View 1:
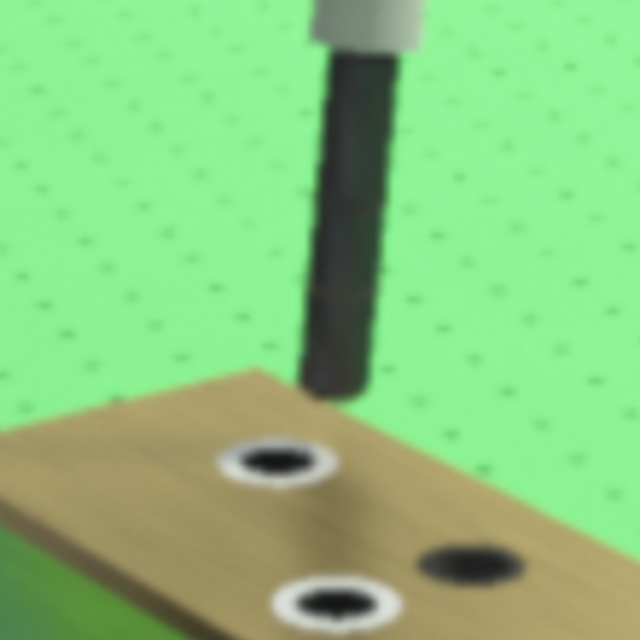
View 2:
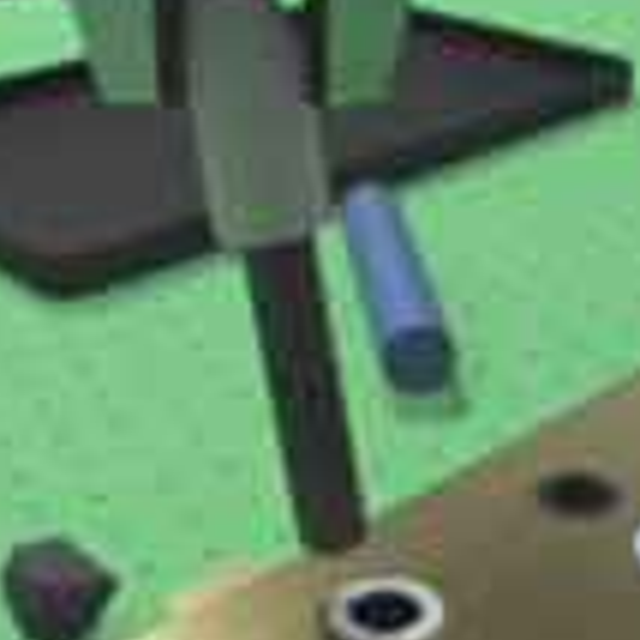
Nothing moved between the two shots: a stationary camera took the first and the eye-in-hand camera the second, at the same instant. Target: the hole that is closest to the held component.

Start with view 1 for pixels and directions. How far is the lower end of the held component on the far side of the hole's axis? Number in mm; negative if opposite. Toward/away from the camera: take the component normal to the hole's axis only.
+3.8

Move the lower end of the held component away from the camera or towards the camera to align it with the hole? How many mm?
Towards, 3.8 mm
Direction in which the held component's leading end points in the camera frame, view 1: [-0.09, 0.97, 0.25]
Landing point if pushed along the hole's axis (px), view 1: [331, 446]
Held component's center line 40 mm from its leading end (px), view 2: [251, 105]
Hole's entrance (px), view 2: [385, 611]
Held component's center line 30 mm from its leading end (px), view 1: [365, 44]
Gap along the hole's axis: 4.5 mm
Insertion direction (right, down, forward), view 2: [0.02, 0.96, 0.28]
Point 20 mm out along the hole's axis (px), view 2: [387, 412]
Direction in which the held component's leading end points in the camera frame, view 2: [0.17, 0.96, 0.22]
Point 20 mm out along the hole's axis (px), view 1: [279, 236]
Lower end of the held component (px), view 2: [335, 544]
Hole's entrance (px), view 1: [278, 462]
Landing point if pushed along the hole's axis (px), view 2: [336, 586]

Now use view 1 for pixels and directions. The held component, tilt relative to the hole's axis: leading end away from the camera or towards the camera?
Towards

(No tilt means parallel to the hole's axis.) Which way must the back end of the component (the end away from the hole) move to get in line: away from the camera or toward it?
Toward it
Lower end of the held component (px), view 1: [331, 397]
